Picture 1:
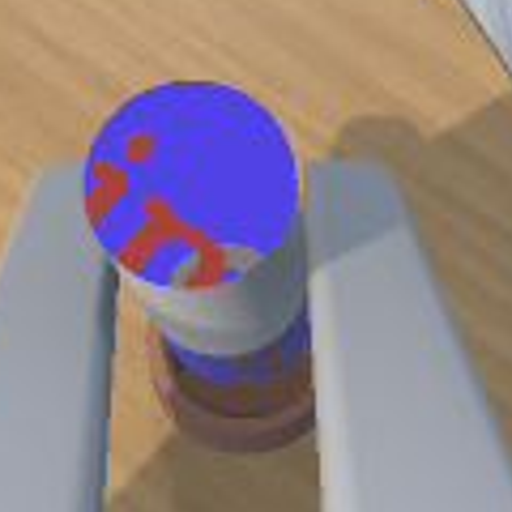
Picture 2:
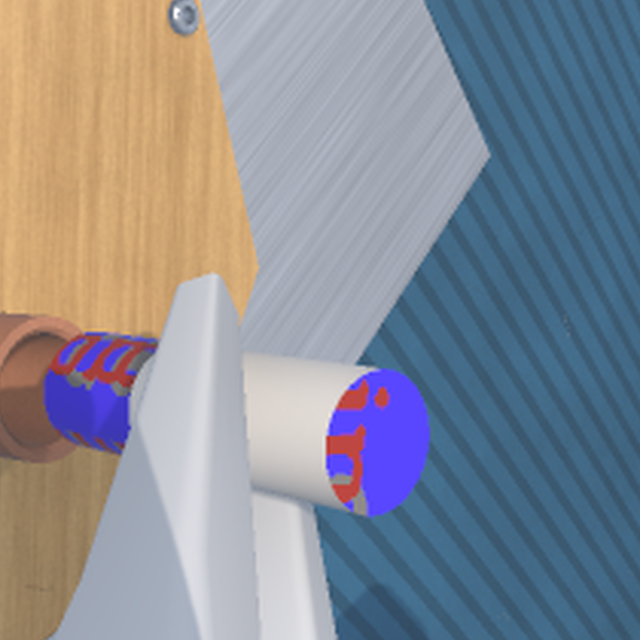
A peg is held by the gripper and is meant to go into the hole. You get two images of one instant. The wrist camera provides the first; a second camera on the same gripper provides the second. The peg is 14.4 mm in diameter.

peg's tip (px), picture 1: [237, 305]
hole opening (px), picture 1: [244, 336]
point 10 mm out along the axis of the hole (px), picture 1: [243, 306]
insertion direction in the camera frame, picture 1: [0.02, 0.33, 0.94]
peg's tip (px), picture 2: [93, 389]
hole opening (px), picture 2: [46, 390]
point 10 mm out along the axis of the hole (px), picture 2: [99, 396]
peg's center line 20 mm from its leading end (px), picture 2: [192, 408]
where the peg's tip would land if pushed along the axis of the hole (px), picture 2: [47, 384]
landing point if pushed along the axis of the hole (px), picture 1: [237, 332]
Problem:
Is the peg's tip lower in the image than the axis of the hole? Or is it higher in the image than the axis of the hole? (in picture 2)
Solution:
higher
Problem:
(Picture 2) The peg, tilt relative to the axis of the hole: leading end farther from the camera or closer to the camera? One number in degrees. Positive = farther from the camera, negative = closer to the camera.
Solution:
7
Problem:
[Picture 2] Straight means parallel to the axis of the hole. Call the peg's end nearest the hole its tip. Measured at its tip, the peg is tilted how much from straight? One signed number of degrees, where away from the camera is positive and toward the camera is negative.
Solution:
+7°
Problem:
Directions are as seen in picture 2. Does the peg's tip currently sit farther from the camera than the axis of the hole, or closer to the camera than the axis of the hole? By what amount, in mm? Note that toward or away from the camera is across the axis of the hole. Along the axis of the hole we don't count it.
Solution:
0.1 mm closer
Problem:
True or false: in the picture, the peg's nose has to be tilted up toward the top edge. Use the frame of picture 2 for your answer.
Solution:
False
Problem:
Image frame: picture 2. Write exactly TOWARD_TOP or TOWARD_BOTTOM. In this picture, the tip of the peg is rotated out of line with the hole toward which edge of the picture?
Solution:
TOWARD_TOP
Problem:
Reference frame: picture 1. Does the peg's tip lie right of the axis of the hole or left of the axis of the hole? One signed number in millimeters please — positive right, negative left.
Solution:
-0.6
